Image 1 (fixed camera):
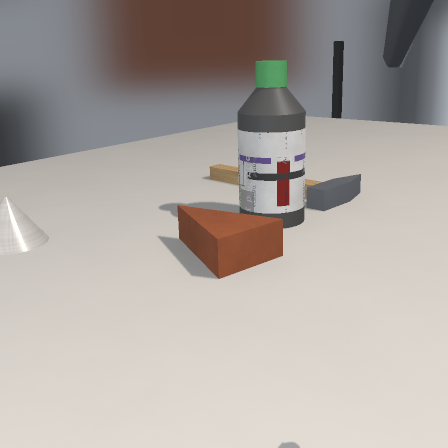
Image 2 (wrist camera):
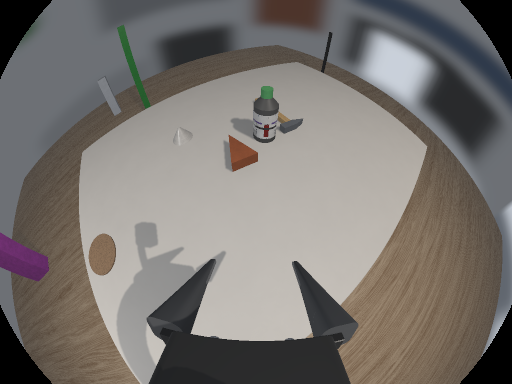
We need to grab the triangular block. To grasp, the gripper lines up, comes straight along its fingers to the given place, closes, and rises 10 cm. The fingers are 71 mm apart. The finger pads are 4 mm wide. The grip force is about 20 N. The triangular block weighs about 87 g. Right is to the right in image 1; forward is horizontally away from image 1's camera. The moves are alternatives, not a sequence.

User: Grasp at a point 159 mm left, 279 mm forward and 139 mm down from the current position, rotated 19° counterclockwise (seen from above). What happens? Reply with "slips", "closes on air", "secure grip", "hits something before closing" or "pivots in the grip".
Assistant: hits something before closing

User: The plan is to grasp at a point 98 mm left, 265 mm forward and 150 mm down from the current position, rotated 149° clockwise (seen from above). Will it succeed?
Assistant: Yes

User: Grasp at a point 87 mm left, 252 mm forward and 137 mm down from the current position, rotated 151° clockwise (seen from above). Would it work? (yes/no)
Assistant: yes

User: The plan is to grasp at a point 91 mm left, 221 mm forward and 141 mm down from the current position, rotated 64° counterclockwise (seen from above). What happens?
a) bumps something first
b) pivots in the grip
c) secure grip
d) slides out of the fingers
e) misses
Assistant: a

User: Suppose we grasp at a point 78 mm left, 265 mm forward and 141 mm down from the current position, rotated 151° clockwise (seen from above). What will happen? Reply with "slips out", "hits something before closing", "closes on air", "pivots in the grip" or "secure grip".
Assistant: hits something before closing

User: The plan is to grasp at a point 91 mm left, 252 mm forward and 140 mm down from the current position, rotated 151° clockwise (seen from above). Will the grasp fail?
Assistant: No

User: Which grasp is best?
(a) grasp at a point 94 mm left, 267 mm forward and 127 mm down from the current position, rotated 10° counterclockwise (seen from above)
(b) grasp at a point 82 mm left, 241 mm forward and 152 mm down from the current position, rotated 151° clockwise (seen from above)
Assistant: (b)

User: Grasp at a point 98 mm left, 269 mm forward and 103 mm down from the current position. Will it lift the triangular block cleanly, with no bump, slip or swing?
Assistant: No

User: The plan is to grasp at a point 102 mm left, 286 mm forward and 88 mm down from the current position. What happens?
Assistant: The fingers miss it, and close on air.
